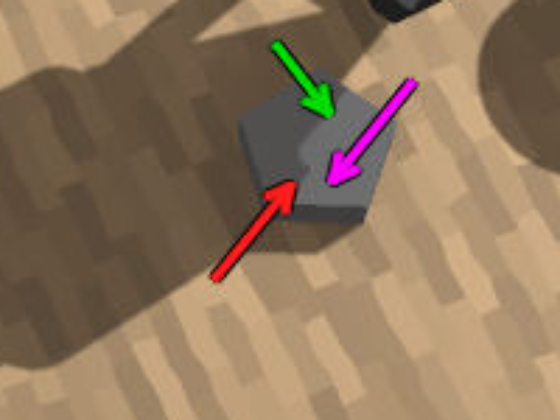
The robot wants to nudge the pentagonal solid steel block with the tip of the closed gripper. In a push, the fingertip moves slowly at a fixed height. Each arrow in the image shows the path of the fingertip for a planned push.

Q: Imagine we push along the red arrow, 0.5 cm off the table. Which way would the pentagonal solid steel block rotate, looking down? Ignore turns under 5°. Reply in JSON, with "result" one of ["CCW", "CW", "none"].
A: {"result": "none"}
